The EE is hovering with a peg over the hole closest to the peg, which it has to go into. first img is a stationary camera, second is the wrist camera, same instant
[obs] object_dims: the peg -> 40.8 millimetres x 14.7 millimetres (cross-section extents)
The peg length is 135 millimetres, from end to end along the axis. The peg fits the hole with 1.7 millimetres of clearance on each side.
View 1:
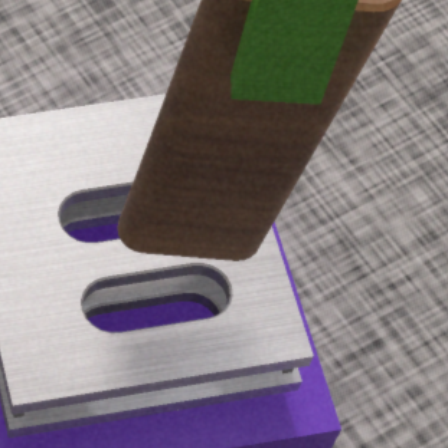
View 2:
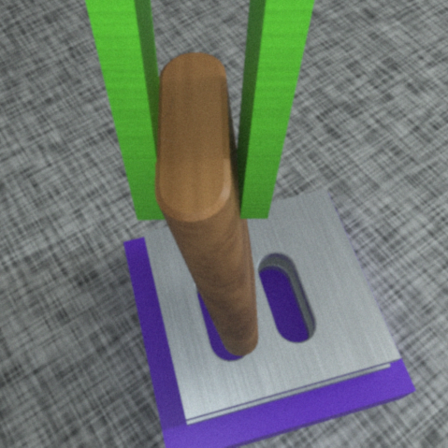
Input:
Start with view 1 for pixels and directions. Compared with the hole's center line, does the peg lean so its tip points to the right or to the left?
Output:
left
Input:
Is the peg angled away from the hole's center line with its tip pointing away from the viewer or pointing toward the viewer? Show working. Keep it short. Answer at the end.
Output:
Tip at (188, 235)
50 mm back along its center line: (226, 155)
If it were straight, that would be at (217, 133)
The difference has a component of 17.8 px toward the viewer
At about 3.22 px/mm, that's 17.8 / 3.22 = 5.5 mm
Its rear end leans asin(5.5 / 50) = 6° that way, so its tip points away from the viewer
Answer: away
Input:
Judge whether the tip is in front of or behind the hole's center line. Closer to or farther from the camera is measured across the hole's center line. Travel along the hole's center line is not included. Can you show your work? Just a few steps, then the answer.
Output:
View 1: tip at (188, 235), hole at (156, 297)
View 2: tip at (238, 305), hole at (222, 312)
Let g be the gap along the axis, d the offset away from view 1's camera, and s the offset to the right in view 1
s ≈ 4.0 mm
In view 1 it looks 19.3 mm out along the axis: 0.51 g + 0.86 d - 0.01 s = 19.3
In view 2 it looks 6.8 mm across the axis (right is positive): 0.99 d - 0.12 s = 6.8
Solving: g = 25.5 mm, d = 7.4 mm
Answer: behind
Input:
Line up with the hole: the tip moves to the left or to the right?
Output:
left
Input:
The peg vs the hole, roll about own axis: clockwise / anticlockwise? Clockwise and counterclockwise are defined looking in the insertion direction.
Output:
clockwise
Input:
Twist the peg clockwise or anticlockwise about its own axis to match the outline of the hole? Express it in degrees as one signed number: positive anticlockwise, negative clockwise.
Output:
14
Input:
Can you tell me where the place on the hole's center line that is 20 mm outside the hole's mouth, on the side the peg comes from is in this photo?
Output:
(166, 263)
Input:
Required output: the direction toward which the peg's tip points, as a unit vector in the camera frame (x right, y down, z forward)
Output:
[-0.06, 0.32, 0.94]
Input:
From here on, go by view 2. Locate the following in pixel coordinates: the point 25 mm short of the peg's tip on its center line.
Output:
(234, 288)
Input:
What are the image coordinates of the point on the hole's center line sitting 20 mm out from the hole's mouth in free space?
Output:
(223, 297)
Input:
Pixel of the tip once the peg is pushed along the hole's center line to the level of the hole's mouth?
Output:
(236, 323)
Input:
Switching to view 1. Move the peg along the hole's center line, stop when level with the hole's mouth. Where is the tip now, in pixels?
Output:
(175, 280)
